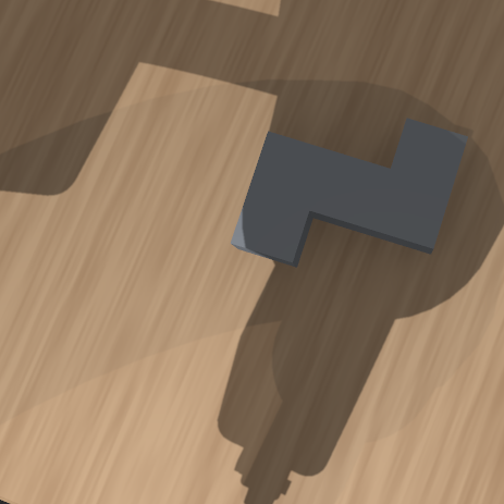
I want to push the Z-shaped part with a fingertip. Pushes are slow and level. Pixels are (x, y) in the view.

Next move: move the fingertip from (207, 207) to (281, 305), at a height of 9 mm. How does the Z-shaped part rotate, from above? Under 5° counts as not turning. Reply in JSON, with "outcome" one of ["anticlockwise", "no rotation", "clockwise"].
{"outcome": "anticlockwise"}
